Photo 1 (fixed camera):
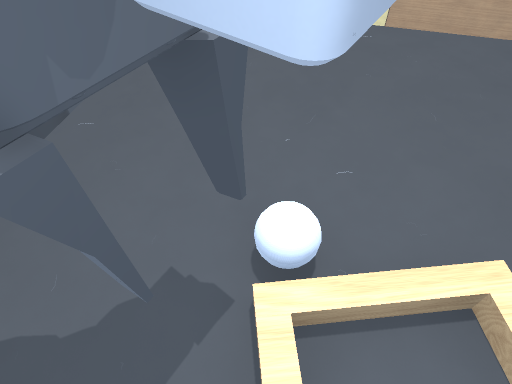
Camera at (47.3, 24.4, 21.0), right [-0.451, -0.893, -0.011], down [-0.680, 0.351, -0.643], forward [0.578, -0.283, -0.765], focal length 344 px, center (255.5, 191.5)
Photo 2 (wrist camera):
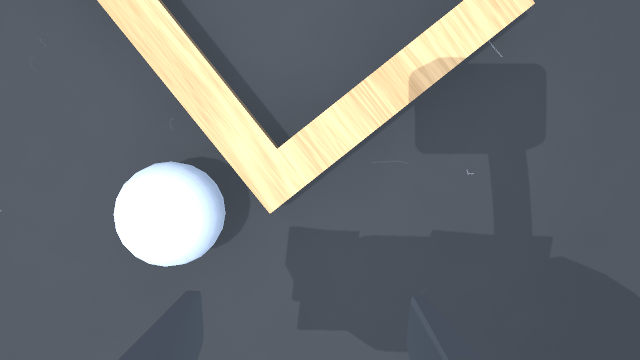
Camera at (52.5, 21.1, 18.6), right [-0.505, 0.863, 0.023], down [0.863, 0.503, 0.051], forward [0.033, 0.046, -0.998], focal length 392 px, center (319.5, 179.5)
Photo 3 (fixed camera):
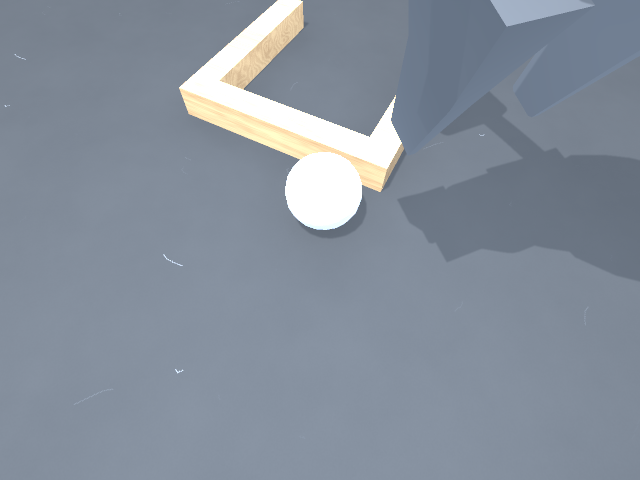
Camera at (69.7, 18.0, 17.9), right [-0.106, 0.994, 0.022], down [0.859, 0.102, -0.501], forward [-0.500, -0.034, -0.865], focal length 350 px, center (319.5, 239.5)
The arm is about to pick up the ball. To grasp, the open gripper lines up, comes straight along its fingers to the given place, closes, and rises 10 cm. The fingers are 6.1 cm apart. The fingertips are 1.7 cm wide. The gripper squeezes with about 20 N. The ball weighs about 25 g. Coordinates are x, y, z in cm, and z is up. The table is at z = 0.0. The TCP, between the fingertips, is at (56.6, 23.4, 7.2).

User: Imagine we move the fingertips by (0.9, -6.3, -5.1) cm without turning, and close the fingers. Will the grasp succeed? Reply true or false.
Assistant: true

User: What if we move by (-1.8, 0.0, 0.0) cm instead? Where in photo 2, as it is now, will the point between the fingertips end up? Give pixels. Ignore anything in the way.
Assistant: (336, 265)

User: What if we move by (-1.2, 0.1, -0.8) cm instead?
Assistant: (328, 276)

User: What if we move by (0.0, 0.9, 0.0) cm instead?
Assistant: (332, 331)

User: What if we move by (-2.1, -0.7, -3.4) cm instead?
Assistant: (319, 225)

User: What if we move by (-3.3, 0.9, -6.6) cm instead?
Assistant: (360, 209)

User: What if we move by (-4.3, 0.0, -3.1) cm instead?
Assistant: (364, 185)

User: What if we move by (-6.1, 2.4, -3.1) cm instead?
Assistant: (445, 176)
